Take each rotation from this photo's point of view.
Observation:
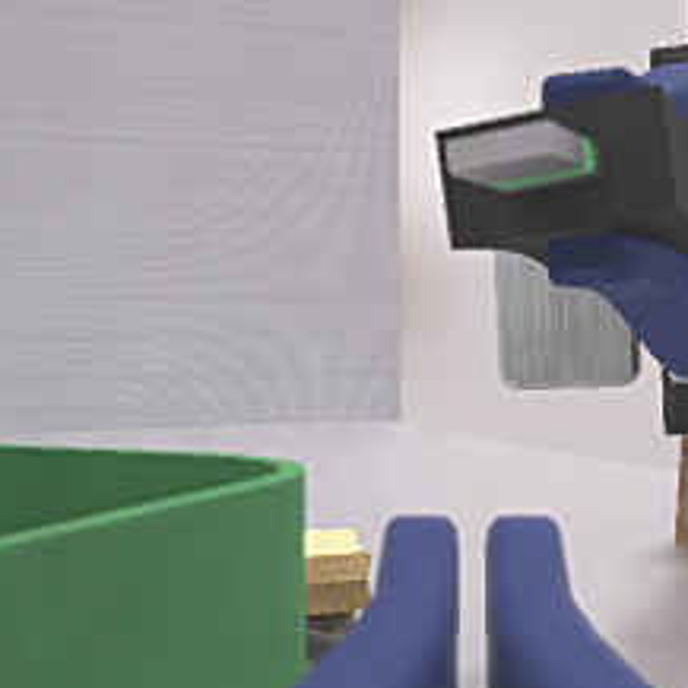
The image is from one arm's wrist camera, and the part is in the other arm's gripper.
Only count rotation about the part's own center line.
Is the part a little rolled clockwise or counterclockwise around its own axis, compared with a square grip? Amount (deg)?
counterclockwise, 6°

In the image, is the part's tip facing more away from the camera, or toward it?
toward
